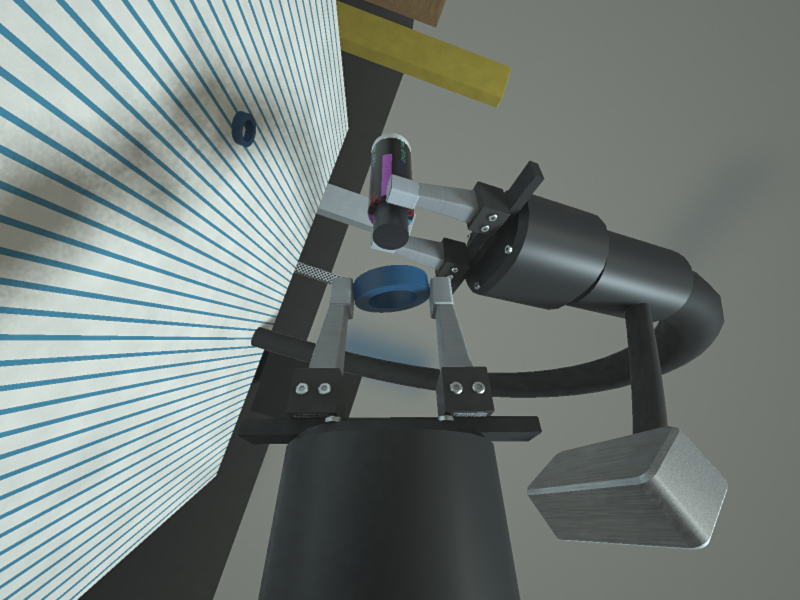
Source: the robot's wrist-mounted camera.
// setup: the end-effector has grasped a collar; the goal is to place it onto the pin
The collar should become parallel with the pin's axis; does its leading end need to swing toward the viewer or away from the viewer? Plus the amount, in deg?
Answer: Away, 14 deg

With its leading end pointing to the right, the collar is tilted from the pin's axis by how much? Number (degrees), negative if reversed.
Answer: -7

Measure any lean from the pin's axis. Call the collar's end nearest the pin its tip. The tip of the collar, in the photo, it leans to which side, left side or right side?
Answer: left

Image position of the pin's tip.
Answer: (390, 237)

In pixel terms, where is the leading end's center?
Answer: (390, 281)

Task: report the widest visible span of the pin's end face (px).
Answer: 36 px

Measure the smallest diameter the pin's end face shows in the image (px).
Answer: 27 px

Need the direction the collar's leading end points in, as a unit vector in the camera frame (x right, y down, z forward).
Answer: [-0.13, -0.93, 0.35]

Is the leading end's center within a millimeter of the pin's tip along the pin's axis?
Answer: No

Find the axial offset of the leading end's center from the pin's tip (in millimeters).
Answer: 31.2 mm

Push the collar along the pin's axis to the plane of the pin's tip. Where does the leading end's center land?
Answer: (390, 237)

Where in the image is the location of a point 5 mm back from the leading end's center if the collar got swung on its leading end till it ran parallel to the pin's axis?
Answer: (390, 289)
